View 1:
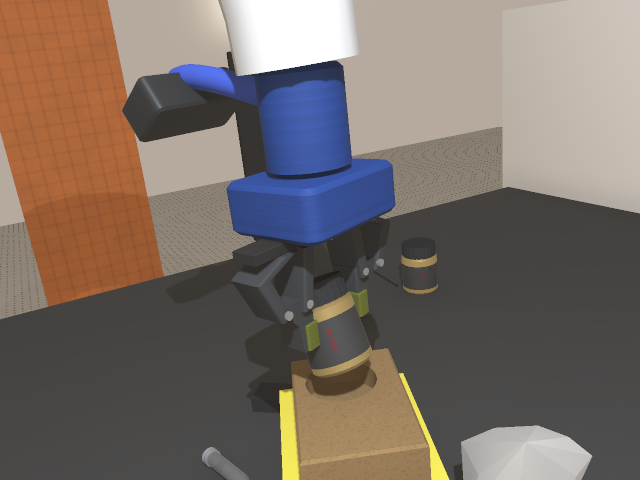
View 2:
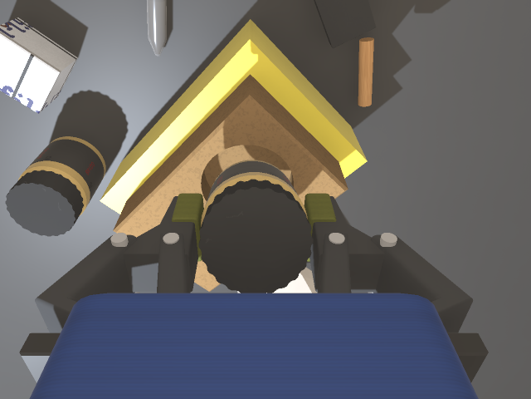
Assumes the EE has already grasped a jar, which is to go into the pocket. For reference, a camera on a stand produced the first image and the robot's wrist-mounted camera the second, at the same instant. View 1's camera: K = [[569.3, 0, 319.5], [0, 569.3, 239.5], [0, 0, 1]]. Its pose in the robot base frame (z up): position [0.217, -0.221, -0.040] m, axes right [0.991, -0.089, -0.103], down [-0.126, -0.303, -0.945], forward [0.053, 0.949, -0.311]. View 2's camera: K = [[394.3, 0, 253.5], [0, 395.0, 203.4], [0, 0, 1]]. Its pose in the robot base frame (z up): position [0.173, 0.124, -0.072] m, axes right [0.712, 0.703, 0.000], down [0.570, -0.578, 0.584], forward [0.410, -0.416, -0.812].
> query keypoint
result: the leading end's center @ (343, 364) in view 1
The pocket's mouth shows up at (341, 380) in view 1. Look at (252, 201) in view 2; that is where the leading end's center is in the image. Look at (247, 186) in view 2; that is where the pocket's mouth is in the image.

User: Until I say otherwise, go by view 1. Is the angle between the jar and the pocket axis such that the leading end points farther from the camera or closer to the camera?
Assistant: closer

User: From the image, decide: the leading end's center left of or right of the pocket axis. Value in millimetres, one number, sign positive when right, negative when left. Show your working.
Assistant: Leading end at (343, 364), pocket at (341, 380)
Gap along the axis ≈ 9.2 mm
Pushed straight in, it lands at (345, 379)
Its miss has a component of 4.3 px right
Scale that way ≈ 1.79 px/mm
Offset = 4.3 / 1.79 = 2.4 mm
Answer: +2.4

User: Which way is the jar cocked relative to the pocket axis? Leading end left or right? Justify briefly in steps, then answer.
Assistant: Leading end at (343, 364)
30 mm back along its center line: (324, 314)
If it were straight, that would be at (338, 316)
The difference has a component of 13.9 px left
At about 1.83 px/mm, that's 13.9 / 1.83 = 7.6 mm
Its back end leans asin(7.6 / 30) = 15° that way, so its leading end points right
Answer: right
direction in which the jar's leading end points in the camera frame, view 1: [0.35, 0.93, 0.04]
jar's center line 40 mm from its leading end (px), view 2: (255, 232)
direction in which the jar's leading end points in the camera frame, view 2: [-0.03, -0.25, 0.97]
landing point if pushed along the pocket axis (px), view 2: (252, 189)
